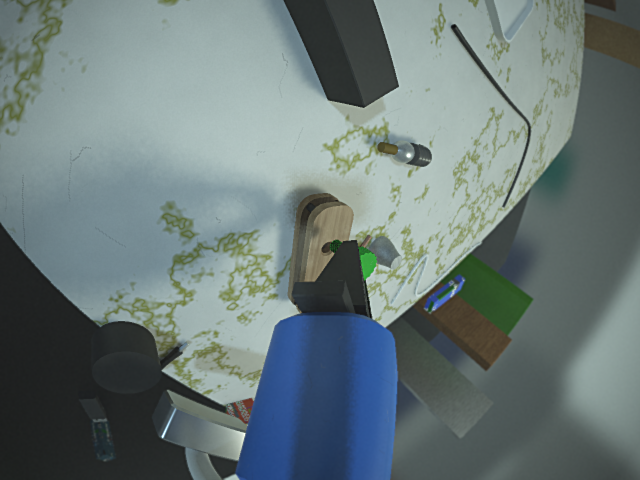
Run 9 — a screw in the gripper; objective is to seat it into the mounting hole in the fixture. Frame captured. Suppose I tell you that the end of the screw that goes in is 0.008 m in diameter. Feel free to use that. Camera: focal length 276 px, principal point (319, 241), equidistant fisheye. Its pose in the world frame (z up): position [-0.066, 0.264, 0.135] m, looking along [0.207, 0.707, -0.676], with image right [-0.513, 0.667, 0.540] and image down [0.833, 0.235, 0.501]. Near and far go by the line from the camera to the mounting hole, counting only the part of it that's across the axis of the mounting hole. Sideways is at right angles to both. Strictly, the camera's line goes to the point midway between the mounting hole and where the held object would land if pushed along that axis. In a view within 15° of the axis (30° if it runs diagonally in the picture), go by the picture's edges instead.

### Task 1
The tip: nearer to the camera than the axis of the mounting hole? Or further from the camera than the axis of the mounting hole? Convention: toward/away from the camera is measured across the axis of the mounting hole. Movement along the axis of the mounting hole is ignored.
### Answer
Nearer
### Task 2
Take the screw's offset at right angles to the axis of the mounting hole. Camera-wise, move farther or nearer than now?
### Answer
Farther
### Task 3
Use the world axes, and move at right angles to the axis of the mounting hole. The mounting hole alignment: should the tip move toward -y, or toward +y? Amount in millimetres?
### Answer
+y, 10.3 mm
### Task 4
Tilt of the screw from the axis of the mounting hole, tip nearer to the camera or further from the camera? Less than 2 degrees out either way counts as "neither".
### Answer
Further
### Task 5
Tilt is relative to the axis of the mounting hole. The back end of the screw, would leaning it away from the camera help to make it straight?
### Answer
Yes
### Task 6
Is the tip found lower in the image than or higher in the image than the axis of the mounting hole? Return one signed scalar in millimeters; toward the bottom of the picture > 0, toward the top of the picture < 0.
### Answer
-4.4
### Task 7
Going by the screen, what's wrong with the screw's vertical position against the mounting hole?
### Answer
It's high
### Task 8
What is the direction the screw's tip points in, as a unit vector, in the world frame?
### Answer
[0.04, 0.05, -1.00]
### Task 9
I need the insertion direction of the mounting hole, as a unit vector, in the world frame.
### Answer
[0.00, 0.00, -1.00]
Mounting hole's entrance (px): (328, 248)
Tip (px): (334, 245)
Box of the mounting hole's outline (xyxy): [322, 243, 333, 254]
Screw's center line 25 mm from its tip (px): (361, 267)
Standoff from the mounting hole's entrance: 11.9 mm
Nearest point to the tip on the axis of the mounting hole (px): (338, 258)
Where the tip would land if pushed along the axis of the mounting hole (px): (323, 235)
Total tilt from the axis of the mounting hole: 4 degrees
